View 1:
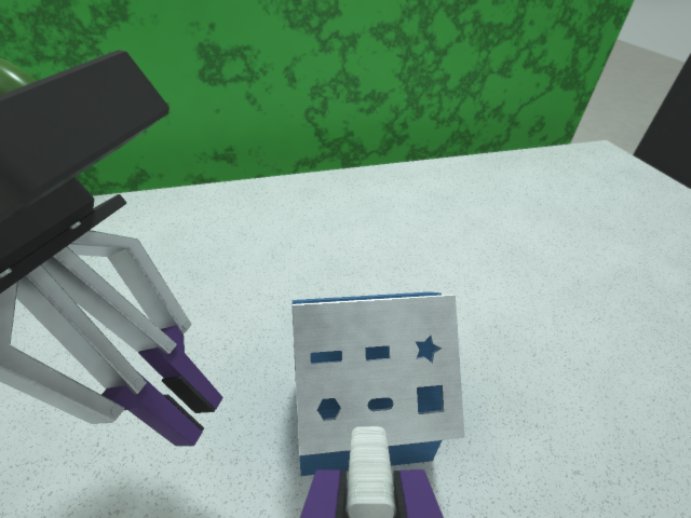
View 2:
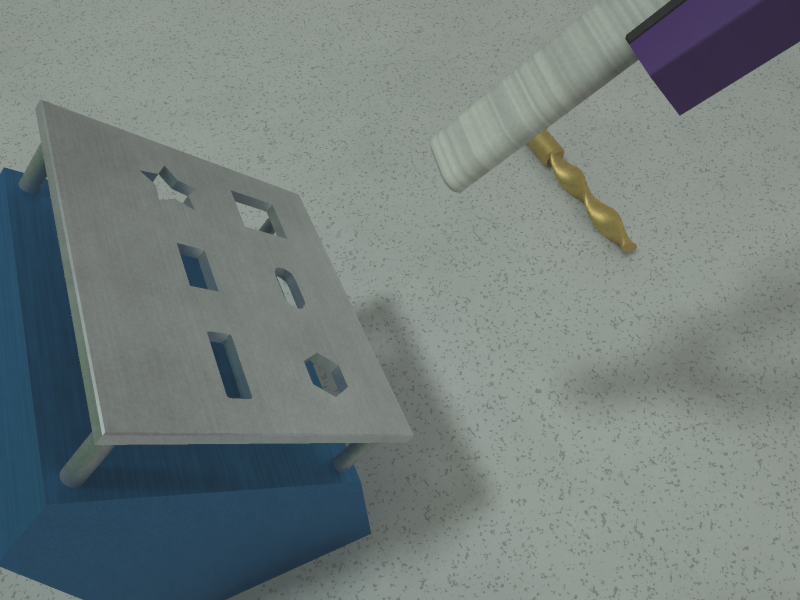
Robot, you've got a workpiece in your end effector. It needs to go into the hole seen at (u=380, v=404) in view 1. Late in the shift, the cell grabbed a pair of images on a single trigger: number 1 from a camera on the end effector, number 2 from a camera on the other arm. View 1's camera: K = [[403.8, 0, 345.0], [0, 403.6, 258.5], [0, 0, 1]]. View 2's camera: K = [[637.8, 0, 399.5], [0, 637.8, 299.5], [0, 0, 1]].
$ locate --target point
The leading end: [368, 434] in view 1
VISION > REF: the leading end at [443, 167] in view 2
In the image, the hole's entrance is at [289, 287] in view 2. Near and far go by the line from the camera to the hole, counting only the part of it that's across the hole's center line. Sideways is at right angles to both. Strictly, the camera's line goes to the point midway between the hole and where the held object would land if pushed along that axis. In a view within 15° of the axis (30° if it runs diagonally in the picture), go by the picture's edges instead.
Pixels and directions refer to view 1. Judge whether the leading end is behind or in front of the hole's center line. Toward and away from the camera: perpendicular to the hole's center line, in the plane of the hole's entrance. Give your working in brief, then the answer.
View 1: leading end at [368, 434], hole at [380, 404]
View 2: leading end at [443, 167], hole at [289, 287]
Let g be the gap along the axis, d the offset away from view 1's camera, and s the offset to the right in view 1
s ≈ -12.2 mm
In view 1 it looks 6.8 mm out along the axis: 0.35 g + 0.93 d + 0.07 s = 6.8
In view 2 it looks 41.9 mm out along the axis: 0.85 g + 0.5 d + 0.15 s = 41.9
Solving: g = 59.9 mm, d = -14.3 mm
=> In front
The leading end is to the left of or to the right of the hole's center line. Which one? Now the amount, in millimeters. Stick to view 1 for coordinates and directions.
12.2 mm left
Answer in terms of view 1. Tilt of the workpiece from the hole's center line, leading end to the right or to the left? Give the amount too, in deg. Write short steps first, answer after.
Leading end at [368, 434]
50 mm back along its center line: [370, 502]
If it were straight, that would be at [398, 496]
The difference has a component of 27.6 px to the left
At about 3.34 px/mm, that's 27.6 / 3.34 = 8.3 mm
Its back end leans asin(8.3 / 50) = 10° that way, so its leading end points to the right
=> 10° right
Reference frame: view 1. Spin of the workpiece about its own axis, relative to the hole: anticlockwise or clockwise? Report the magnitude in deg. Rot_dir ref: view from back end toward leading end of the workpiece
2° clockwise
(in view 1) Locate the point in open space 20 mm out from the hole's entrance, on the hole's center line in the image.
[388, 416]
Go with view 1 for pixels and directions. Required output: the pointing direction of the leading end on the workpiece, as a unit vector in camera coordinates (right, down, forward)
[0.05, 0.01, 1.00]
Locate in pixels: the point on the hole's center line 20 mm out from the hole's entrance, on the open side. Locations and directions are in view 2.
[332, 239]
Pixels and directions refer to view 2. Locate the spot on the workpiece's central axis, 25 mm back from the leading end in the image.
[537, 93]
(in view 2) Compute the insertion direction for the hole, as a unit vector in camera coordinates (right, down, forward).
[-0.64, 0.63, 0.43]
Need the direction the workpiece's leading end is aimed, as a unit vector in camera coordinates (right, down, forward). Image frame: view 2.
[-0.72, 0.49, 0.49]
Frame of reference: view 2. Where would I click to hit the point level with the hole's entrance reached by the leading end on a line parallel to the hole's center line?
[289, 332]
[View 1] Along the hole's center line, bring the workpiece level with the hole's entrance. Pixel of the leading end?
[350, 394]
